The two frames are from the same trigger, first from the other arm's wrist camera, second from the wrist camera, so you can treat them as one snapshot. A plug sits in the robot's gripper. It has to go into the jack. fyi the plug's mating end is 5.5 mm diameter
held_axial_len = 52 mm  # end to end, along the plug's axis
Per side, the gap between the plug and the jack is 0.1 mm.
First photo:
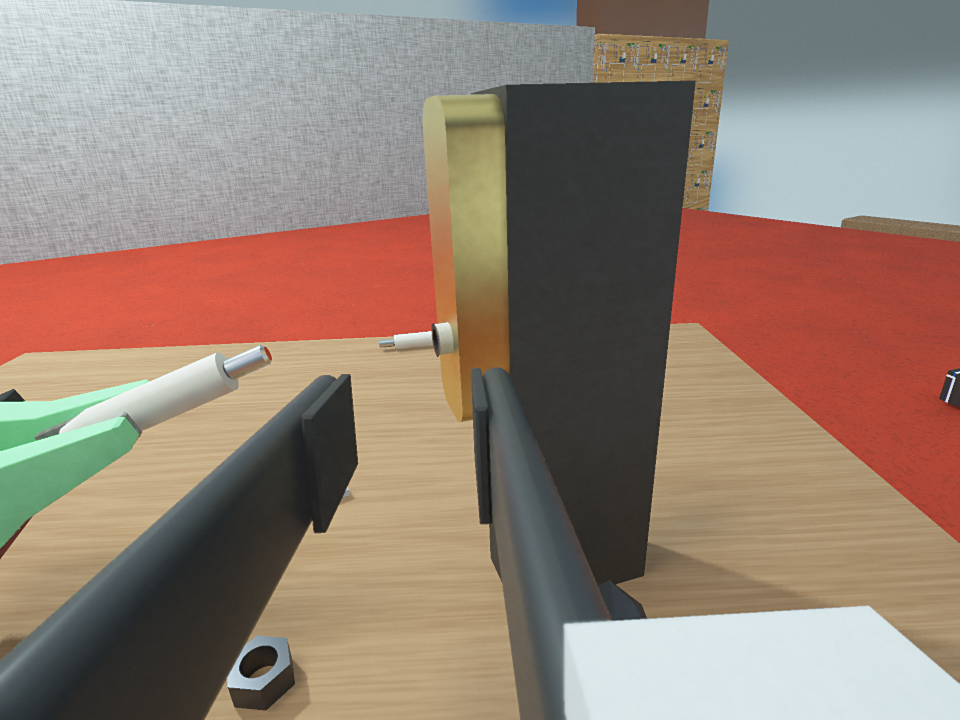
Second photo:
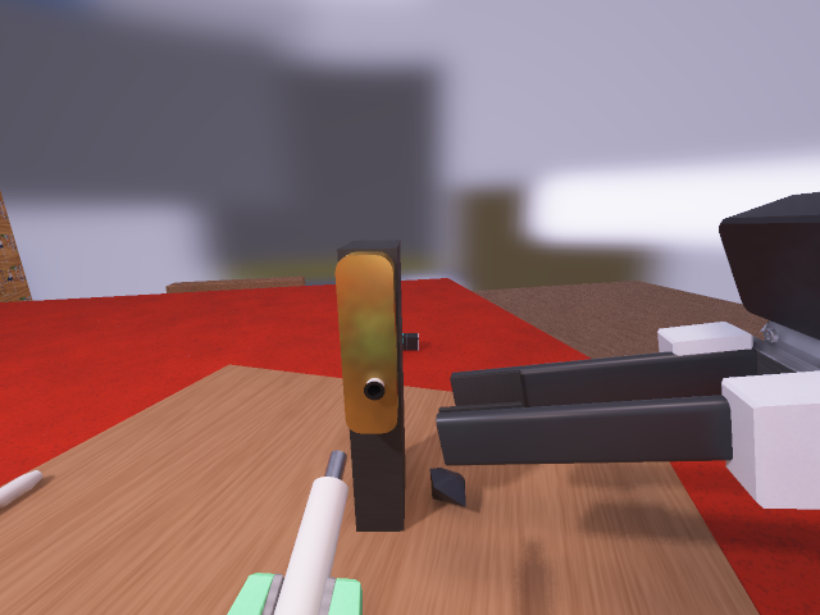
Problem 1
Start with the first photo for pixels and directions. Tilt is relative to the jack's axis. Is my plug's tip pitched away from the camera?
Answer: No.
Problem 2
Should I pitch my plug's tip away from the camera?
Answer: Yes.
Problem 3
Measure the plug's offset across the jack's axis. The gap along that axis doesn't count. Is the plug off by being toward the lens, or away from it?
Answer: Away from the lens, 6.4 mm.
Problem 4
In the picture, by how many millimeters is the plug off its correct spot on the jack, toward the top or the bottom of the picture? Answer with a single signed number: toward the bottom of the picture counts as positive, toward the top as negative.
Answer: -2.7 mm
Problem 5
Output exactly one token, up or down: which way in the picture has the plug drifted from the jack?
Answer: up
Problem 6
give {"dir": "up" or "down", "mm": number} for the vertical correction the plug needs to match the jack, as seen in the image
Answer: {"dir": "down", "mm": 2.7}
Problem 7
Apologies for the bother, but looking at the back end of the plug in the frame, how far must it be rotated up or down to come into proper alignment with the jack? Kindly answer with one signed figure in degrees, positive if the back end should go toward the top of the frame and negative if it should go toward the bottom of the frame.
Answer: +16°
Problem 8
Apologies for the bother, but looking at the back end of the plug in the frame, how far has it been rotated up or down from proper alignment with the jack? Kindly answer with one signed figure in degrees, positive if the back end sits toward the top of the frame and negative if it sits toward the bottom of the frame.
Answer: -16°
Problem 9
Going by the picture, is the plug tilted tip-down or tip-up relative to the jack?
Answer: tip-up
